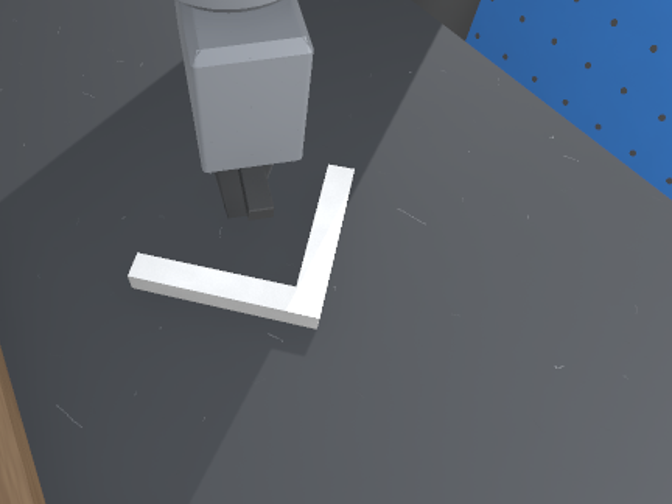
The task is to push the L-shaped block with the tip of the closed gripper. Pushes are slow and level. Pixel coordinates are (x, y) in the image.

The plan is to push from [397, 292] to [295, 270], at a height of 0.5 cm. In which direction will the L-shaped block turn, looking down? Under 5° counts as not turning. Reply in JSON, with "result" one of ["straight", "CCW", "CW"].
{"result": "straight"}
